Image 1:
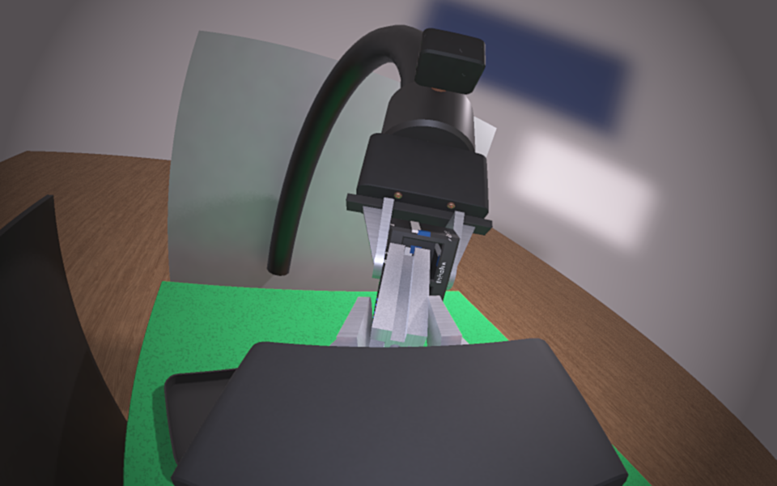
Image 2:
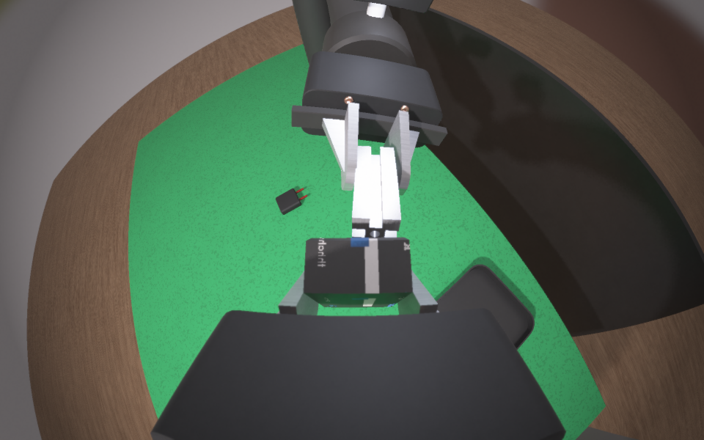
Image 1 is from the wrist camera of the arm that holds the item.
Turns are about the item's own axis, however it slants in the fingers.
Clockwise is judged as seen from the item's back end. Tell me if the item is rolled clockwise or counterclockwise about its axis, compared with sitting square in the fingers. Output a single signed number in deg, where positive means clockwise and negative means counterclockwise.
9
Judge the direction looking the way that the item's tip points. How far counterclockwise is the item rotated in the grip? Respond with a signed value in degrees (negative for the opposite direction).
-9
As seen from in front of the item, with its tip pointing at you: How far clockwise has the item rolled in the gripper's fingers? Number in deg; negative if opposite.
-9
